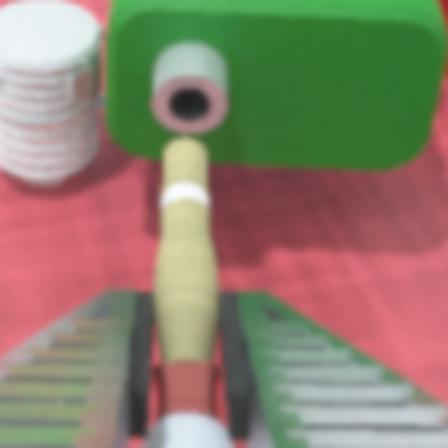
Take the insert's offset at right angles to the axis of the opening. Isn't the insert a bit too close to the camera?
Yes
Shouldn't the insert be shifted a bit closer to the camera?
No
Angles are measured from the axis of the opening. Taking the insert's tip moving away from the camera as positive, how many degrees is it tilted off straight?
-1.8°
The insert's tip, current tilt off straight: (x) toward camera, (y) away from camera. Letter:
x
